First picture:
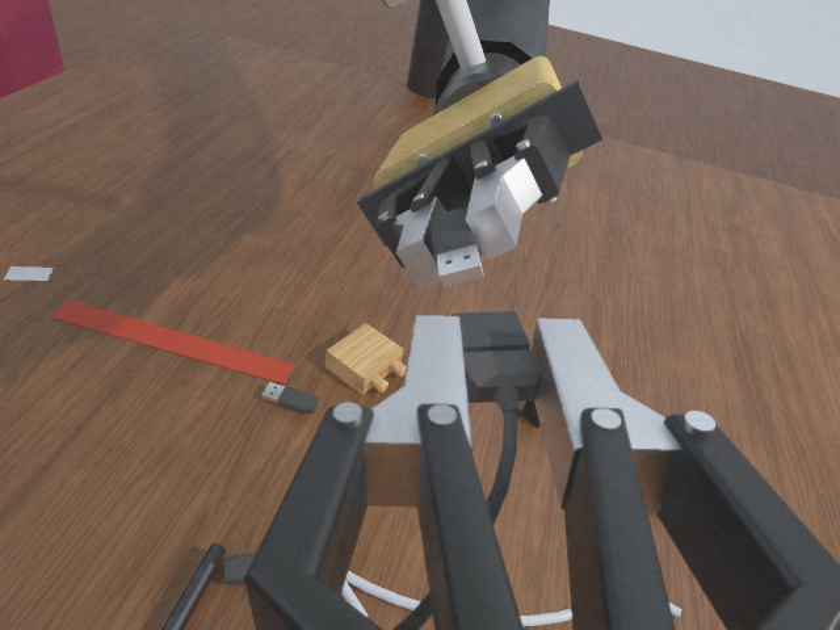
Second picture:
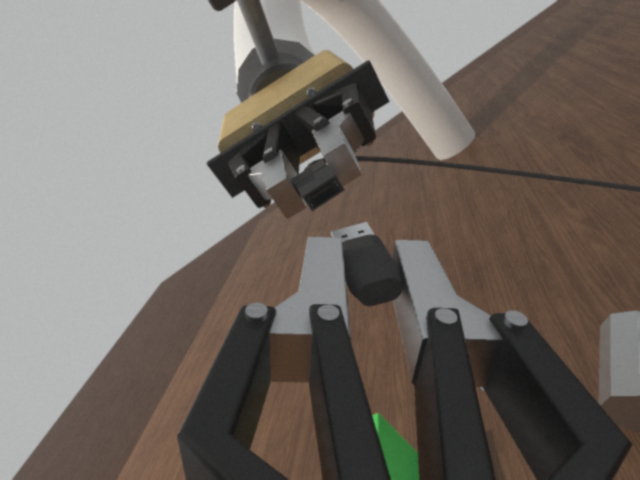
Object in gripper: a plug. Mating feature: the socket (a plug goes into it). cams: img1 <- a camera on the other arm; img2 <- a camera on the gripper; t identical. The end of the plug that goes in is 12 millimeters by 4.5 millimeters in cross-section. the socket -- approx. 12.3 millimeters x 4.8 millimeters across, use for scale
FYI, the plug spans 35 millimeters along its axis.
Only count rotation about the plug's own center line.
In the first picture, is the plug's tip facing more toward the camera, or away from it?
toward

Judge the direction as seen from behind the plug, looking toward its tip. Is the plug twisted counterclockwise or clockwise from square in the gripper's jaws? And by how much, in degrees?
15.1° counterclockwise

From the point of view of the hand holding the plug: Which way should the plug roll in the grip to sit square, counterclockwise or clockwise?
clockwise

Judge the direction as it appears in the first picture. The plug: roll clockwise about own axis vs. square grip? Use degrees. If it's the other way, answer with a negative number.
15.1
